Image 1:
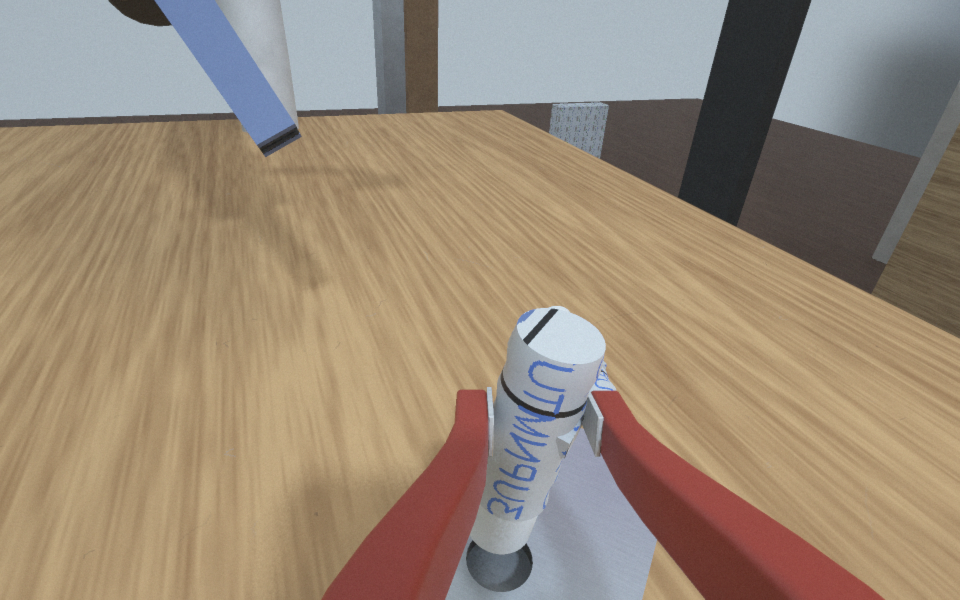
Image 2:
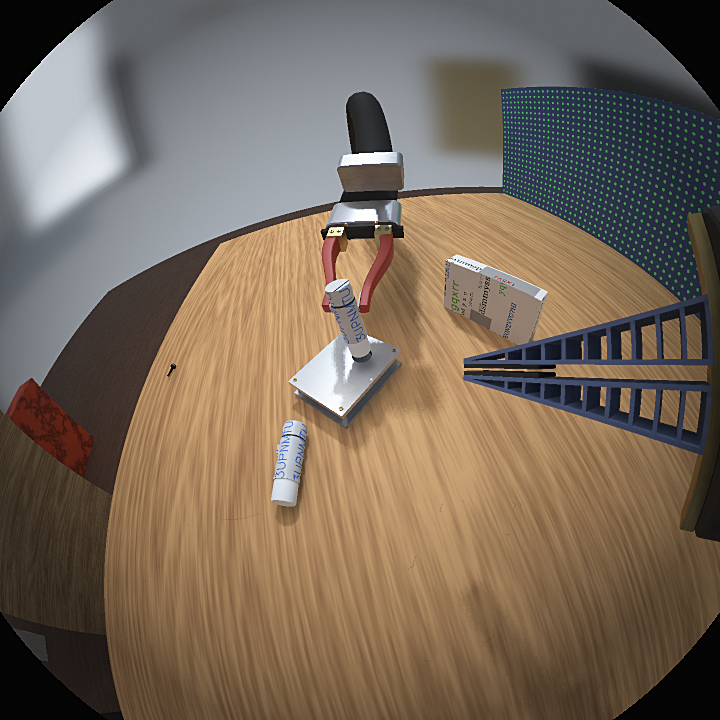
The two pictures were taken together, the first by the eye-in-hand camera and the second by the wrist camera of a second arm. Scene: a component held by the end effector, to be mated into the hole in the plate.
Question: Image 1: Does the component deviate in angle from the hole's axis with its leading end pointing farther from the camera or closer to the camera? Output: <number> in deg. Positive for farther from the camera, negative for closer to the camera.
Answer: 0

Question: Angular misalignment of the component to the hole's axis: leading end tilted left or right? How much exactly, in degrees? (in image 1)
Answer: left, 8°

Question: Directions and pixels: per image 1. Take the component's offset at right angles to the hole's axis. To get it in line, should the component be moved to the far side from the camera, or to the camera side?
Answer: To the camera side, 4 mm.

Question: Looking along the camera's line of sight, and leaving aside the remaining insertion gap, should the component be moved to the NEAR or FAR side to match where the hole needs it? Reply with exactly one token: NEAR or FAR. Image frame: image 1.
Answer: NEAR

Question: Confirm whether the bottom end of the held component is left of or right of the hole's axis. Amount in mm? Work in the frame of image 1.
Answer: left, 2 mm

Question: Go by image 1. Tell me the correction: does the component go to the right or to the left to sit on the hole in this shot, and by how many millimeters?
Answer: To the right, 2 millimeters
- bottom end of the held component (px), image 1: x=497, y=523
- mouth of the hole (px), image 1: x=499, y=558
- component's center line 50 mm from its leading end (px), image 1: x=535, y=409
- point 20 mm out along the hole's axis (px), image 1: x=504, y=518
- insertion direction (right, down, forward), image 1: [-0.05, 0.85, 0.52]
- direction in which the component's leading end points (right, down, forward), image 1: [-0.18, 0.83, 0.53]
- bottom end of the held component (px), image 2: x=360, y=350
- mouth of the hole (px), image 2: x=361, y=355
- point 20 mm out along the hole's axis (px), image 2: x=359, y=340
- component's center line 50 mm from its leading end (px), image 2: x=345, y=309
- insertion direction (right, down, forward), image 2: [0.14, 0.69, 0.71]
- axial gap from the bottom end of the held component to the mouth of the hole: 11 mm
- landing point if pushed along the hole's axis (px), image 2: x=362, y=358
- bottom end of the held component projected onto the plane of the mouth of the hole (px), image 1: x=495, y=545
